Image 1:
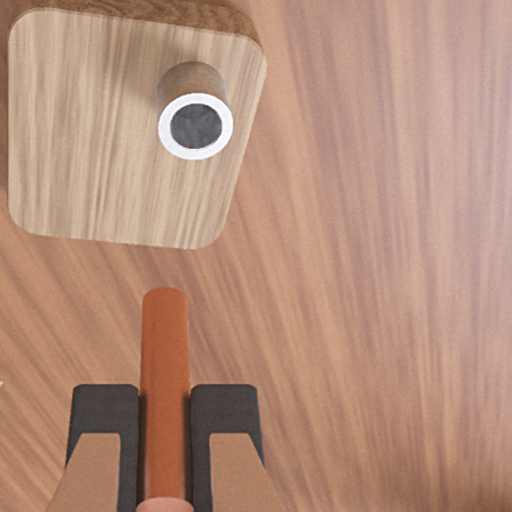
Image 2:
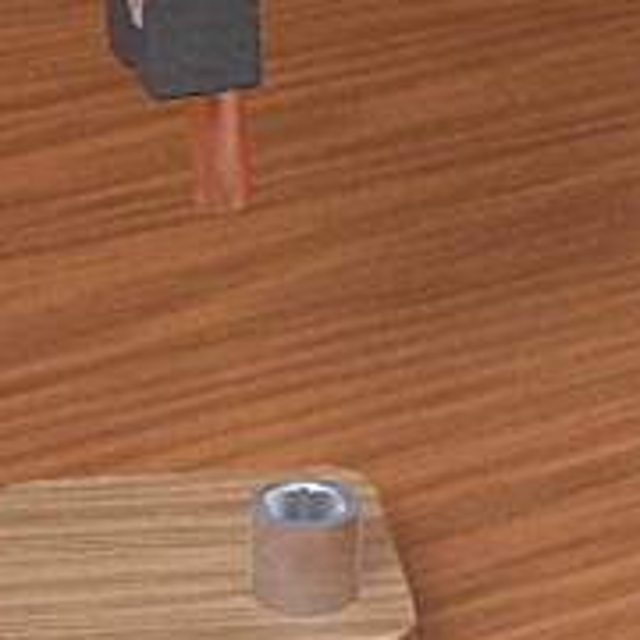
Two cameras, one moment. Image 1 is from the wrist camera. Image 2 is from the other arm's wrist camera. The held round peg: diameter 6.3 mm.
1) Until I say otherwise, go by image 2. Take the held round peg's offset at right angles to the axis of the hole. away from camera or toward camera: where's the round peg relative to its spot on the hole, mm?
away from camera, 4.5 mm
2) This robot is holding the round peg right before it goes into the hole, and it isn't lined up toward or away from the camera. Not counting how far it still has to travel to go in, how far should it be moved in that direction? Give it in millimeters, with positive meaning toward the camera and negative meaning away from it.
+4.5 mm
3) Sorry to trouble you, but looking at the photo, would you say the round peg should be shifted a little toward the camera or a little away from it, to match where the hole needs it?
toward
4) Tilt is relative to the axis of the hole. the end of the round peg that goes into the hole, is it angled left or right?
right
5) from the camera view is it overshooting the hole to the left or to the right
to the left
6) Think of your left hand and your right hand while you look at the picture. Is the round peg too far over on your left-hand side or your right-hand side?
It's too far over on the left-hand side.
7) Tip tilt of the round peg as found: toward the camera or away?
As found, the tip is tilted 1.6° toward the camera.
